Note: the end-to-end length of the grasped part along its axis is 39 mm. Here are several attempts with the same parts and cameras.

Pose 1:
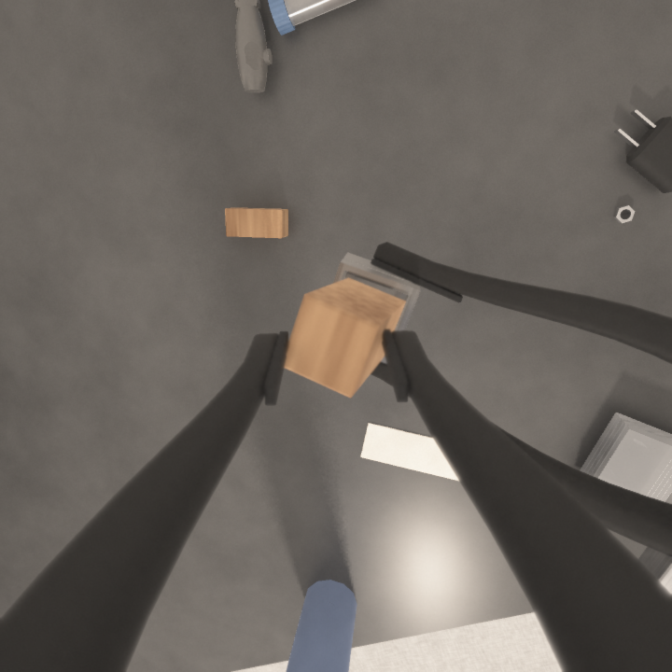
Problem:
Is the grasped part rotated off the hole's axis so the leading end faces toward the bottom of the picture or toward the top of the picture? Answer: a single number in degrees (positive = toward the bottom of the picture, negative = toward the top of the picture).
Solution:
+4

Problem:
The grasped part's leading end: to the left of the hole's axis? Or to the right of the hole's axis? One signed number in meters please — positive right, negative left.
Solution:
0.000

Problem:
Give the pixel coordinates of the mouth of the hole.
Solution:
[366, 315]

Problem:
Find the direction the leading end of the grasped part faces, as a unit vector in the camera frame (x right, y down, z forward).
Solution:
[0.28, -0.21, 0.94]

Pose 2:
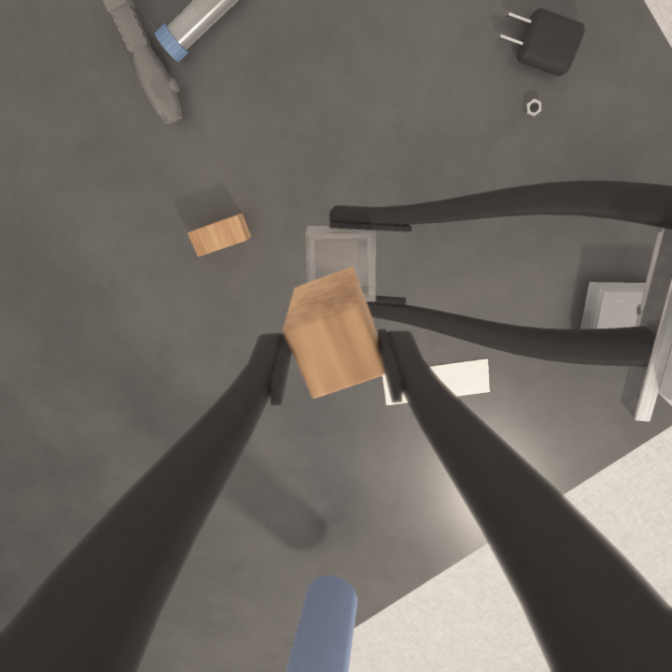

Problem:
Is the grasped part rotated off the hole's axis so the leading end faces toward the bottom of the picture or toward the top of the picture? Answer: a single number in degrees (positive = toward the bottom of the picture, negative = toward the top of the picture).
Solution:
0

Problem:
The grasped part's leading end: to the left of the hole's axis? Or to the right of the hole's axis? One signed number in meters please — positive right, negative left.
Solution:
-0.003

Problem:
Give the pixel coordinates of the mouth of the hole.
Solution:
[341, 268]

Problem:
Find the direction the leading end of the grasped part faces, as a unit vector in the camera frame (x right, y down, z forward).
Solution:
[-0.02, -0.35, 0.94]

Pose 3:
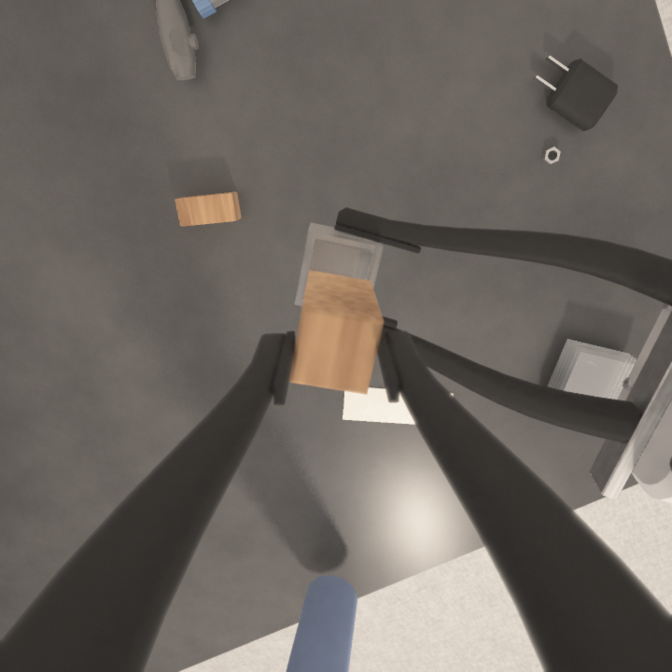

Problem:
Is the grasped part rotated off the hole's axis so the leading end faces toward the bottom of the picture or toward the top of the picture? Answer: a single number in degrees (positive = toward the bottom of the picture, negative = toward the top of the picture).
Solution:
0

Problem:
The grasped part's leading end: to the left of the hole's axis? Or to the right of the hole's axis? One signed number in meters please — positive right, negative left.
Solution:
-0.001

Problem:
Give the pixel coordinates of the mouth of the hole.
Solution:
[338, 276]

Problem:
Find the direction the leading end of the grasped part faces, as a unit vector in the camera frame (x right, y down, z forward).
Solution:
[-0.02, -0.35, 0.94]

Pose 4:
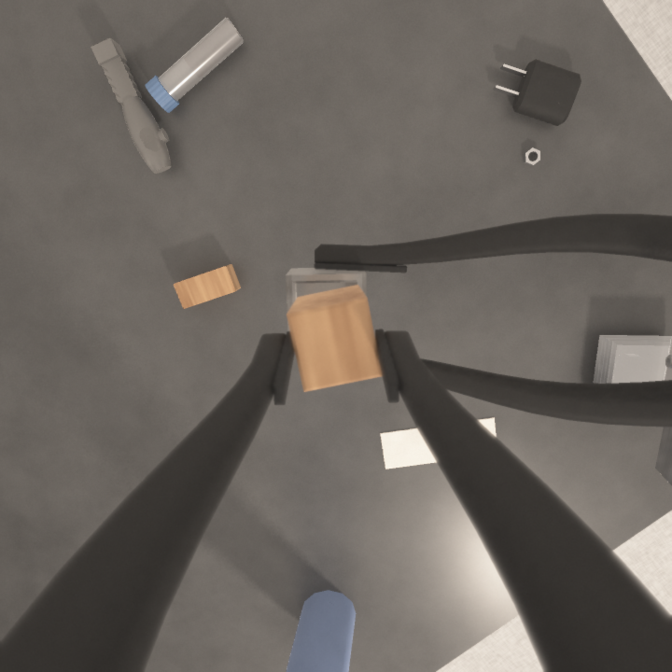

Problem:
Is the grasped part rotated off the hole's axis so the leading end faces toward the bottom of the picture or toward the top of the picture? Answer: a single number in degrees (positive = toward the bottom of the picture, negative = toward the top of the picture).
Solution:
+3

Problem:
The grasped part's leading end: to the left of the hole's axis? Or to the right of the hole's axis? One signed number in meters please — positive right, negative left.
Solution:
+0.002

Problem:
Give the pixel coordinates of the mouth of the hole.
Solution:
[326, 314]

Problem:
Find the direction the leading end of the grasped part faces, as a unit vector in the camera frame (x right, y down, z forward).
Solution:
[-0.02, -0.19, 0.98]

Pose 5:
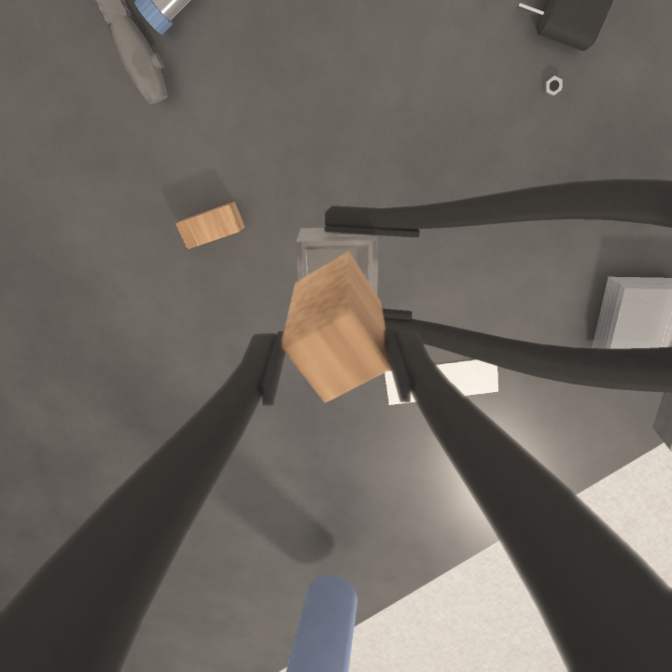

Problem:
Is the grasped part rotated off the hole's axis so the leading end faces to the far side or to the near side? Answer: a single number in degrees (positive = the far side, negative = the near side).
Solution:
-6

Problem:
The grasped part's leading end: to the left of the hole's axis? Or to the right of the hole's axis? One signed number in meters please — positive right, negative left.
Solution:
0.000

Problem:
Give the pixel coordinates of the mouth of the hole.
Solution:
[337, 280]

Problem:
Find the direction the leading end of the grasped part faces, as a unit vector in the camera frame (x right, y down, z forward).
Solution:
[0.00, -0.48, 0.88]

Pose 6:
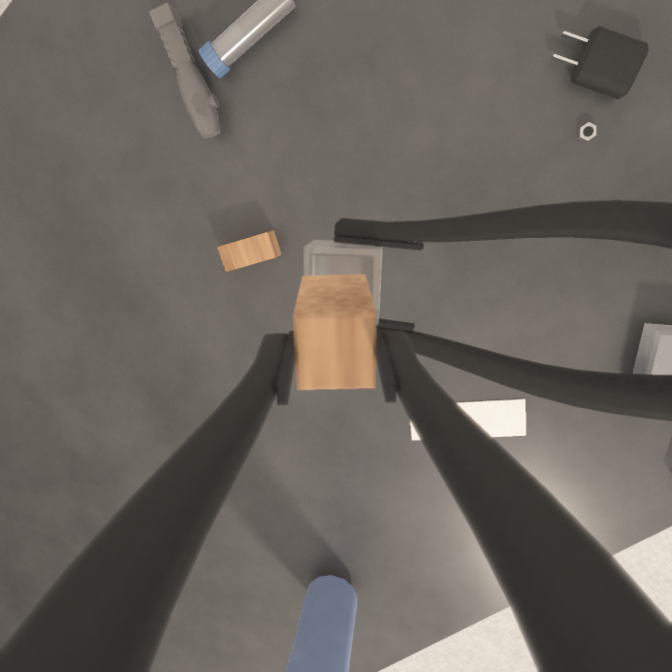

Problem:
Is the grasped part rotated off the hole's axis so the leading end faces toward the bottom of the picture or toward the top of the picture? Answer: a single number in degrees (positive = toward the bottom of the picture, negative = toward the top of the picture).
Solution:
-3

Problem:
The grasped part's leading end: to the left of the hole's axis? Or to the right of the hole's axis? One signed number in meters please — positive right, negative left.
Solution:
0.000

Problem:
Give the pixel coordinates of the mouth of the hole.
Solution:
[341, 286]

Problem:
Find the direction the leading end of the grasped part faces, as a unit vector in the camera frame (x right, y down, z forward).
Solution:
[-0.02, -0.35, 0.94]
